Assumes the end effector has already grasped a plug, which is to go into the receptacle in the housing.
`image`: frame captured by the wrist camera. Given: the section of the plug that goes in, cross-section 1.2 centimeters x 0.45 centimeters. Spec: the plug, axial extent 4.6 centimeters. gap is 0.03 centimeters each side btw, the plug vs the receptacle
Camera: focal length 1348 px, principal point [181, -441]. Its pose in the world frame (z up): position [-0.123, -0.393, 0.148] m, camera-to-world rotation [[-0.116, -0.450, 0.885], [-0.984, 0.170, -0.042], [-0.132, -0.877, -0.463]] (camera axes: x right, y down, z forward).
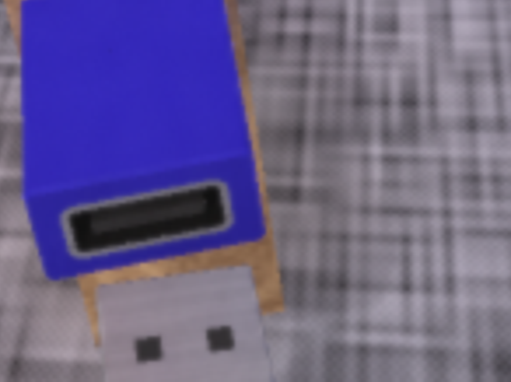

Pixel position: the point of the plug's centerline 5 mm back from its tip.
[183, 354]
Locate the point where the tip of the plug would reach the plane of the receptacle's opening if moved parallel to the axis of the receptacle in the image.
[163, 201]
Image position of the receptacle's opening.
[147, 219]
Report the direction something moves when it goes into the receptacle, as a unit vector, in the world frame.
[1.00, 0.00, 0.00]
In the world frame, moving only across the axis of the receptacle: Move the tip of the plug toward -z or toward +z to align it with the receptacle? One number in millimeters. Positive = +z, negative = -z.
-2
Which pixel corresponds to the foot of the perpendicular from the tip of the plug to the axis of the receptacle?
[157, 309]
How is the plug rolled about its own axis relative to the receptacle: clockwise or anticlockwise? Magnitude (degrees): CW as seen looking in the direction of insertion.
clockwise, 7°
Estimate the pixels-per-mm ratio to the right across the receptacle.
12.1
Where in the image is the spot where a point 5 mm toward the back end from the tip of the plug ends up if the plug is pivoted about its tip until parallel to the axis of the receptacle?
[181, 354]
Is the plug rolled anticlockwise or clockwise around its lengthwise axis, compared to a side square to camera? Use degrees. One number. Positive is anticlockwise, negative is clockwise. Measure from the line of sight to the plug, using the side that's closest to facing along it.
-5
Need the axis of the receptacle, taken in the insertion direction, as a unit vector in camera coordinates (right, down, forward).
[-0.12, -0.45, 0.89]
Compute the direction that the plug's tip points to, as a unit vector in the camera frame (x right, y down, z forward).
[-0.14, -0.45, 0.88]
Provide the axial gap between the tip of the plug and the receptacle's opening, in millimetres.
8 mm
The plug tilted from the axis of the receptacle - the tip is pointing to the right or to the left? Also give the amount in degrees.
left, 2°
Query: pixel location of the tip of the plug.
[173, 291]
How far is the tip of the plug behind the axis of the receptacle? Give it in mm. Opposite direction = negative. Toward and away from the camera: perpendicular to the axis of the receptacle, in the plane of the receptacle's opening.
-2
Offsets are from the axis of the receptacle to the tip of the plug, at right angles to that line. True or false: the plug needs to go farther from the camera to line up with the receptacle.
True
